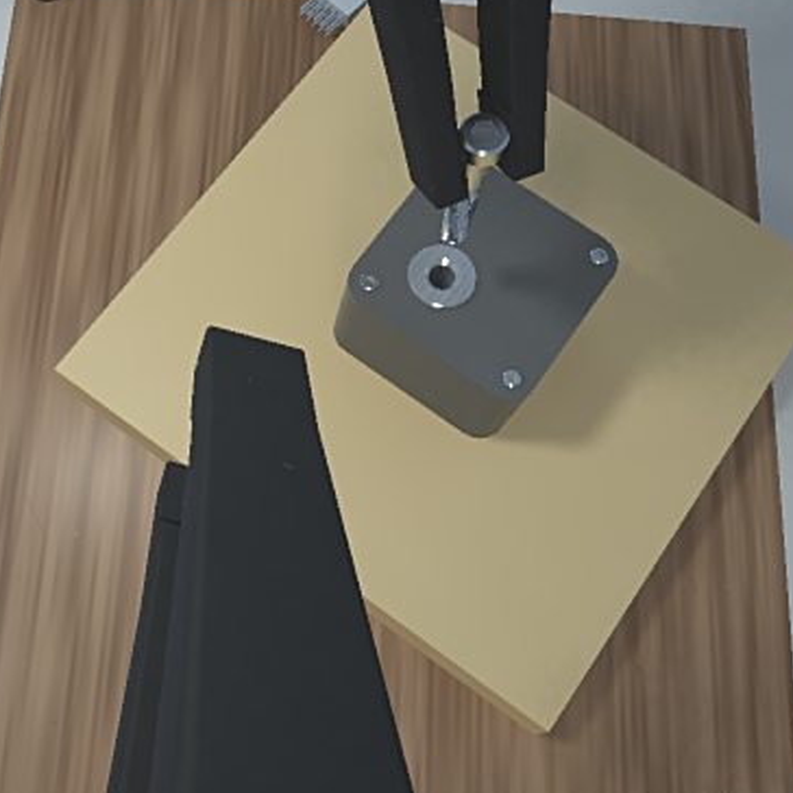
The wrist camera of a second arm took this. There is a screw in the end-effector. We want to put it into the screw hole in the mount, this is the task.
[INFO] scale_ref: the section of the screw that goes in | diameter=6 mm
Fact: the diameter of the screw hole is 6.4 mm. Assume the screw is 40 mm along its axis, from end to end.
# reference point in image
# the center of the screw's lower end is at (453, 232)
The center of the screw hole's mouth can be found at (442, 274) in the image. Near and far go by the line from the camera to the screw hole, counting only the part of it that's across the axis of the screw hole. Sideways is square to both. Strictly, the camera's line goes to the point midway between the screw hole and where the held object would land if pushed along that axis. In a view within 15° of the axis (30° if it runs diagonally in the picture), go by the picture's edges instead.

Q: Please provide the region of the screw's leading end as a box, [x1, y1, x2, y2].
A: [439, 220, 466, 244]

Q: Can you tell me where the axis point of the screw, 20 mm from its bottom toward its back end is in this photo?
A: (467, 186)

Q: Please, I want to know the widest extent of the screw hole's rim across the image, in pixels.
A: 28

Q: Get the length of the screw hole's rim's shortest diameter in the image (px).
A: 24

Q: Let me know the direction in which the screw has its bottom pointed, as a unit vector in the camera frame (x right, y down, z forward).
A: [0.04, 0.31, 0.95]

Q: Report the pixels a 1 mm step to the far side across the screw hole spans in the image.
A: 3.8

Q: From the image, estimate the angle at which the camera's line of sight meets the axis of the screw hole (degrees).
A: 27.7

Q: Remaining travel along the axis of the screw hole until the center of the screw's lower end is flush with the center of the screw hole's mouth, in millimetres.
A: 20.8 mm

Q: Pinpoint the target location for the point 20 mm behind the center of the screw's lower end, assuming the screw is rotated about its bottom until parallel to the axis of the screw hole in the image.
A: (474, 186)

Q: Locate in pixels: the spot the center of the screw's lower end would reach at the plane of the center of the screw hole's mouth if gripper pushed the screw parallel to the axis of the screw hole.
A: (434, 273)

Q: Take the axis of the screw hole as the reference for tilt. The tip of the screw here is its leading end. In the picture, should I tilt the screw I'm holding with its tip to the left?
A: Yes

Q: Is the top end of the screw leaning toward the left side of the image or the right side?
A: Left side

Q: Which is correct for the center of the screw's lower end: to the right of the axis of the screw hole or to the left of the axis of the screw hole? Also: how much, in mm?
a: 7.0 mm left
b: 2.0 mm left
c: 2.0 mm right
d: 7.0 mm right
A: b

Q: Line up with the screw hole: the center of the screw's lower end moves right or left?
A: right

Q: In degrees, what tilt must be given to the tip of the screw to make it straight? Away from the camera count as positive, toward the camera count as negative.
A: -1.9°

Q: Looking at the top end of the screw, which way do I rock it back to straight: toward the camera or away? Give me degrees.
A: Away from the camera, 1.9°
